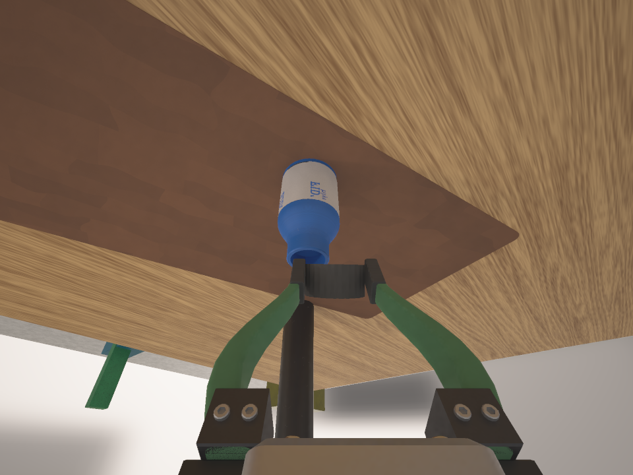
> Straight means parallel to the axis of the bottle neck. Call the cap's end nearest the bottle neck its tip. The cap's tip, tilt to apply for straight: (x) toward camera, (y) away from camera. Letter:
y
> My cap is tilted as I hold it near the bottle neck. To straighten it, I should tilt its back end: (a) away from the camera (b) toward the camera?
b
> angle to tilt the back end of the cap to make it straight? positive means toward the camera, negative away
+33.1°
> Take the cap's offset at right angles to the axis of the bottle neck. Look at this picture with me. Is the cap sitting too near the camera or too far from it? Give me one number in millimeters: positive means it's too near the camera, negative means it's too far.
+17.6 mm
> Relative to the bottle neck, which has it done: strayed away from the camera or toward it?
toward
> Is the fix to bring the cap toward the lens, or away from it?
Away from the lens, 17.6 mm.
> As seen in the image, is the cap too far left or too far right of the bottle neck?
Too far right
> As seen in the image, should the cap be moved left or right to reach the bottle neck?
Left
